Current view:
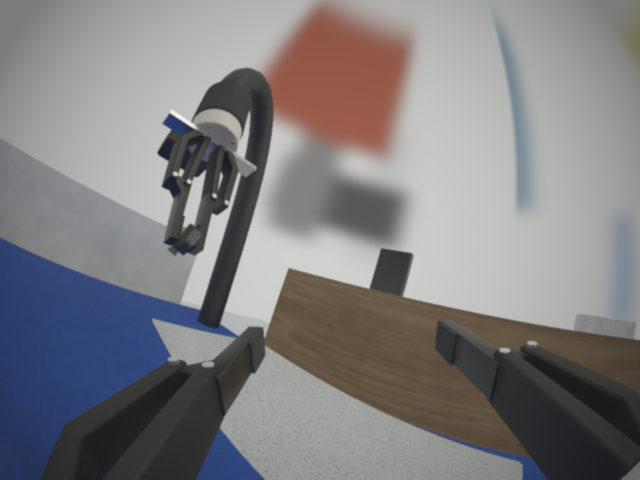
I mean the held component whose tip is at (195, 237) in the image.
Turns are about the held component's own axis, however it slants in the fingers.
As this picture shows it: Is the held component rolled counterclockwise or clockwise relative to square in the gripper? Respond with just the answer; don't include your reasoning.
Clockwise
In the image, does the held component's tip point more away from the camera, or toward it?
Toward
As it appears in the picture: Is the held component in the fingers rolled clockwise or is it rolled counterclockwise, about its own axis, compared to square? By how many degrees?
Clockwise, 18°
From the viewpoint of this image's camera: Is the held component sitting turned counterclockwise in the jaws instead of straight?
No
